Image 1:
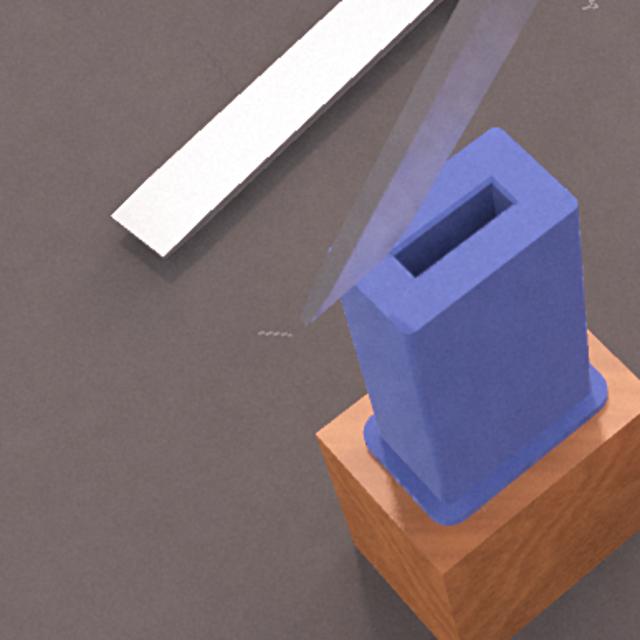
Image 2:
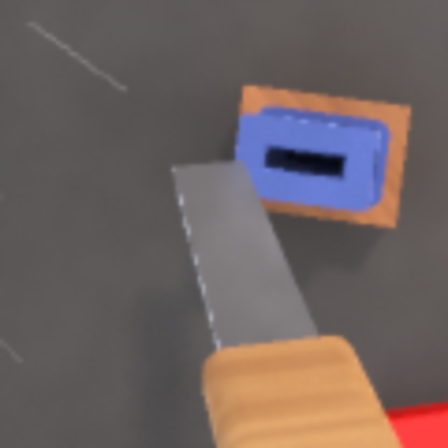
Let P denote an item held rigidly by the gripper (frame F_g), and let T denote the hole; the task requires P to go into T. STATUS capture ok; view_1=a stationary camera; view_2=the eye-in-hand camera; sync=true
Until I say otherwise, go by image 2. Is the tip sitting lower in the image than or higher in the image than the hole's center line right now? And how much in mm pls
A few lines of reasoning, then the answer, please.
Tip at (207, 166), hole at (304, 162)
Gap along the axis ≈ 8.2 mm
Pushed straight in, it lands at (214, 164)
Its miss has a component of 2.8 px toward the bottom of the picture
Scale that way ≈ 5.86 px/mm
Offset = 2.8 / 5.86 = 0.5 mm
Answer: lower, 0.5 mm

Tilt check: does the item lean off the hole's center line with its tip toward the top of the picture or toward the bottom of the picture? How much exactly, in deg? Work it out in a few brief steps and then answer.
Tip at (207, 166)
50 mm back along its center line: (250, 294)
If it were straight, that would be at (149, 179)
The difference has a component of 117.4 px toward the bottom of the picture
At about 7.9 px/mm, that's 117.4 / 7.9 = 14.9 mm
Its tail end leans asin(14.9 / 50) = 17° that way, so its tip points toward the top of the picture
Answer: up, 17°

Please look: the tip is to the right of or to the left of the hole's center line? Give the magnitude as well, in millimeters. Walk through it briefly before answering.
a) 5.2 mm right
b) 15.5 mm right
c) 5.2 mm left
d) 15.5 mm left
Tip at (207, 166), hole at (304, 162)
Gap along the axis ≈ 8.2 mm
Pushed straight in, it lands at (214, 164)
Its miss has a component of 89.5 px to the left
Scale that way ≈ 5.79 px/mm
Offset = 89.5 / 5.79 = 15.5 mm
Answer: d

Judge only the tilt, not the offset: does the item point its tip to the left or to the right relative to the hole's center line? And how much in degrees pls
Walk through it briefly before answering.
Tip at (207, 166)
50 mm back along its center line: (250, 294)
If it were straight, that would be at (149, 179)
The difference has a component of 95.7 px to the right
At about 7.77 px/mm, that's 95.7 / 7.77 = 12.3 mm
Its tail end leans asin(12.3 / 50) = 14° that way, so its tip points to the left
Answer: left, 14°

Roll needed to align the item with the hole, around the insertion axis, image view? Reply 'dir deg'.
cw 10
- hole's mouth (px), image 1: (453, 227)
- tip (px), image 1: (342, 288)
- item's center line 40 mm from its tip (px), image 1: (465, 65)
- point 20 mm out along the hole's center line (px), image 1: (434, 118)
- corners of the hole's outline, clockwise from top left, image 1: (392, 253), (490, 180), (513, 201), (414, 276)
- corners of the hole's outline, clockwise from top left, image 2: (266, 146), (344, 156), (341, 178), (263, 168)
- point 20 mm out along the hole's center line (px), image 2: (294, 166)
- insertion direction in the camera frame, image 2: [-0.10, 0.03, 0.99]
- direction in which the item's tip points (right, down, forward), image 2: [-0.34, -0.27, 0.90]
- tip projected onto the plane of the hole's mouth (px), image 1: (354, 328)

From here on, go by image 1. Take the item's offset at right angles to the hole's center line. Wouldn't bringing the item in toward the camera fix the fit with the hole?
No
